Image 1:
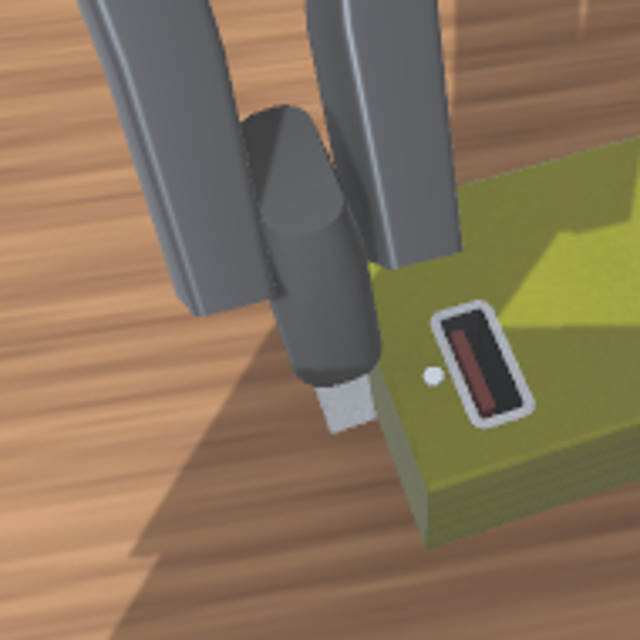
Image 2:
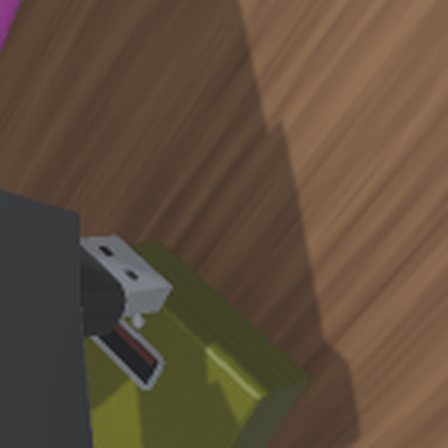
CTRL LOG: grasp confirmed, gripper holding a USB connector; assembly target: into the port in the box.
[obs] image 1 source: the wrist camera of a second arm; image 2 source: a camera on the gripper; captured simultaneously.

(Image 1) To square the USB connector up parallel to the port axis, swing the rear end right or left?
Right
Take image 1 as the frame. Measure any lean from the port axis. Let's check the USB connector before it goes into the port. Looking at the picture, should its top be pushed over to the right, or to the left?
Right
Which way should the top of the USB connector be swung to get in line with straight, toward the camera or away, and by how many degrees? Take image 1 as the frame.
Away from the camera, 1.7°
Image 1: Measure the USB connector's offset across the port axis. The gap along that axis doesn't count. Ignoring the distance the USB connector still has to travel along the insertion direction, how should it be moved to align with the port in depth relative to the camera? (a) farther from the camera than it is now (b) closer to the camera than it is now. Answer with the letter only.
a
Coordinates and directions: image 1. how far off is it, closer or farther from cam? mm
closer, 5.3 mm
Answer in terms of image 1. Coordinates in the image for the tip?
(335, 374)
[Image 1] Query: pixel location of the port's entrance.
(481, 362)
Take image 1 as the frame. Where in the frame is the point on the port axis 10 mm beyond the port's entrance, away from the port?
(485, 308)
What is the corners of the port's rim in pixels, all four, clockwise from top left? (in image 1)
(438, 320), (481, 307), (525, 406), (480, 420)
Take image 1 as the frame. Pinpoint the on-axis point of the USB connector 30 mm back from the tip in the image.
(293, 190)
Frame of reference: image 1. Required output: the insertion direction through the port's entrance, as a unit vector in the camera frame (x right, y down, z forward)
[-0.02, 0.66, 0.75]
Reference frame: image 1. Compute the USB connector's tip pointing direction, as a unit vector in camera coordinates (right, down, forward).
[0.06, 0.63, 0.77]
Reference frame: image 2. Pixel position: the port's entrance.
(126, 347)
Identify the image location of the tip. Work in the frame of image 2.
(137, 272)
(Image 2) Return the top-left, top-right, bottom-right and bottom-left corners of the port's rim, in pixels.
(105, 309), (159, 361), (146, 385), (94, 333)
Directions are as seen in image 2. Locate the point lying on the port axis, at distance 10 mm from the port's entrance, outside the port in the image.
(80, 360)
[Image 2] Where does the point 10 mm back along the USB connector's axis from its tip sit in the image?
(91, 278)
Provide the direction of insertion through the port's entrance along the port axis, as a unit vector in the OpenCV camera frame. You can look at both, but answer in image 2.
[0.67, -0.17, 0.73]
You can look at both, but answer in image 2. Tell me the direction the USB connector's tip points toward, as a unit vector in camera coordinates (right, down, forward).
[0.63, -0.11, 0.77]
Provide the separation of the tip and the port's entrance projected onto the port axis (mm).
6.5 mm
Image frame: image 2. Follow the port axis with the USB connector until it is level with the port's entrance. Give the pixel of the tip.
(166, 266)
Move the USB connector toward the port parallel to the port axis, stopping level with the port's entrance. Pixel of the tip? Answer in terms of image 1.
(337, 407)
